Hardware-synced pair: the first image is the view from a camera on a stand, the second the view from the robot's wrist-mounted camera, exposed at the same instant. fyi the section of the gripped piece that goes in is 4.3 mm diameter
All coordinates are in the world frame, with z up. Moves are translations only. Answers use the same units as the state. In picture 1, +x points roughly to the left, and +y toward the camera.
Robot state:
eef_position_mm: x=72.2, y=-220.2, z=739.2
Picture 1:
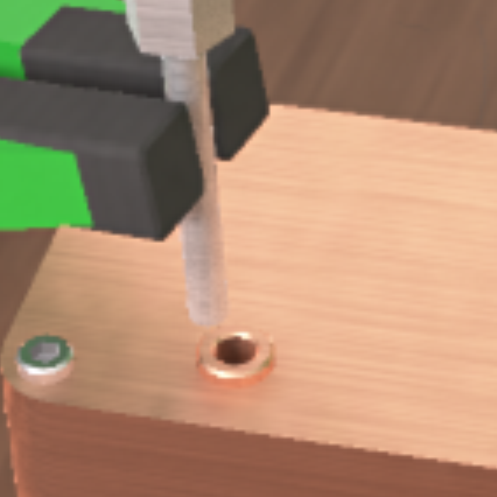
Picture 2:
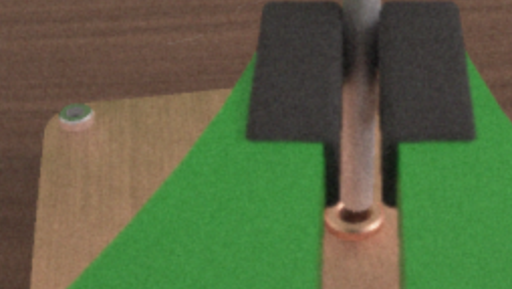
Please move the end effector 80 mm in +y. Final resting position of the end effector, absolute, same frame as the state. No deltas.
x=72.2, y=-140.2, z=739.2
